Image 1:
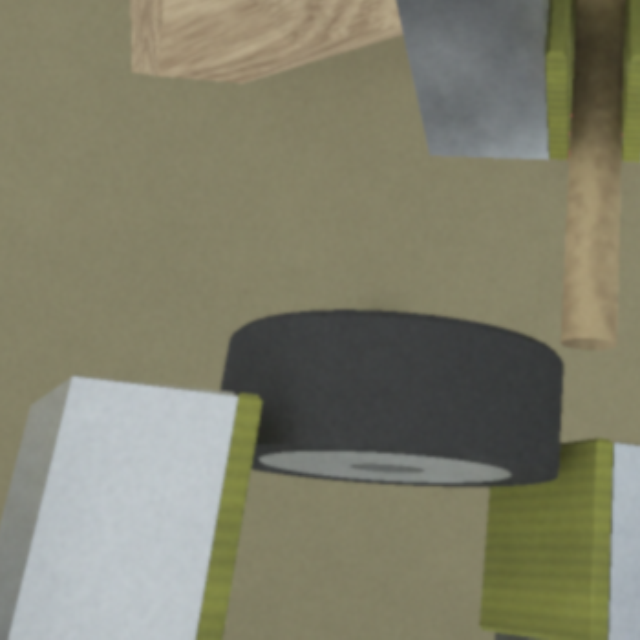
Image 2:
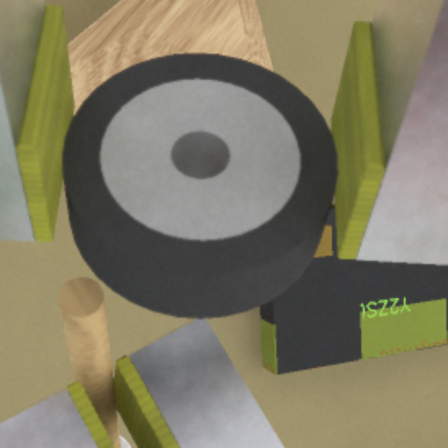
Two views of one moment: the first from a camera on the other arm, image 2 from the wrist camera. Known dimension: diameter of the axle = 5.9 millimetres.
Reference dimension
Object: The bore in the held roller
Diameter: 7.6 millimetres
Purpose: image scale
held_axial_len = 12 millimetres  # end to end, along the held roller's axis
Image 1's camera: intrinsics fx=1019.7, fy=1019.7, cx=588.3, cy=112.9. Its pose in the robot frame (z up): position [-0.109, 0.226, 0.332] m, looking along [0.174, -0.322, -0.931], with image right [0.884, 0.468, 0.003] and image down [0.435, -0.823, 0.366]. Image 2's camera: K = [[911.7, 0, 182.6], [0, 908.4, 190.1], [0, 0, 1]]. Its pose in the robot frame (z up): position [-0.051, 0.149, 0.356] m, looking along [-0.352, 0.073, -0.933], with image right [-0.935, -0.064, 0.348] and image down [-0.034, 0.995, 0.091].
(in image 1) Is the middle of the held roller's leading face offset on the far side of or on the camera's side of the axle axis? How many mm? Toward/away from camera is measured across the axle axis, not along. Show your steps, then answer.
Image 1: leading end at [401, 349], axle at [588, 344]
Image 2: leading end at [196, 206], axle at [81, 297]
Let g be the gap along the axis, d the offset away from image 1's camera, and s the offset to the right in image 1
s ≈ -19.6 mm
In image 1 it looks 1.3 mm out along the axis: 0.98 g + 0.21 d + 0.02 s = 1.3
In image 2 it looks 9.6 mm out along the axis: 0.48 g + 0.85 d - 0.21 s = 9.6
Solving: g = 0.4 mm, d = 6.2 mm
=> Far side, 6.2 mm

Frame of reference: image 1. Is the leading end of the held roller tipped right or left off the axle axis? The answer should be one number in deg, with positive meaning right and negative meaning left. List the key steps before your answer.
Leading end at [401, 349]
10 mm back along its center line: [390, 446]
If it were straight, that would be at [390, 446]
The difference has a component of 0.6 px left
At about 9.77 px/mm, that's 0.6 / 9.77 = 0.1 mm
Its rear end leans asin(0.1 / 10) = 1° that way, so its leading end points right
=> 1

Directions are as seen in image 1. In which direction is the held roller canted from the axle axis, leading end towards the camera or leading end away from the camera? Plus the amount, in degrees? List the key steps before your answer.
If it were straight, the held roller would be seen about 79° from end-on
It's seen about 78° from end-on
Its rear end leans 79 - 78 = 1° towards the camera, so its leading end points away from the camera
=> Away, 1 degree

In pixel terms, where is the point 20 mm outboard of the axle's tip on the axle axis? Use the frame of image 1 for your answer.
[581, 554]

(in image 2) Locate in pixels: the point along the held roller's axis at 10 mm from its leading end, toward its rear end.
[199, 164]

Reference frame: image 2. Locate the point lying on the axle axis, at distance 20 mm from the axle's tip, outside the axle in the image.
[67, 212]

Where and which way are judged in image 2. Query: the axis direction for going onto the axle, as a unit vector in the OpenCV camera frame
[-0.02, 0.57, 0.82]

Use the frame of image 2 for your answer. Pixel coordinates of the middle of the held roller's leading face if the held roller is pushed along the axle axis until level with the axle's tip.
[196, 208]

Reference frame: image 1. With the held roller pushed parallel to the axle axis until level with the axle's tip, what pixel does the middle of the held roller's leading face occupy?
[401, 346]

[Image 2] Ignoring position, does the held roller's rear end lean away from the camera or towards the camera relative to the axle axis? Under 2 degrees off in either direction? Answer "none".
none
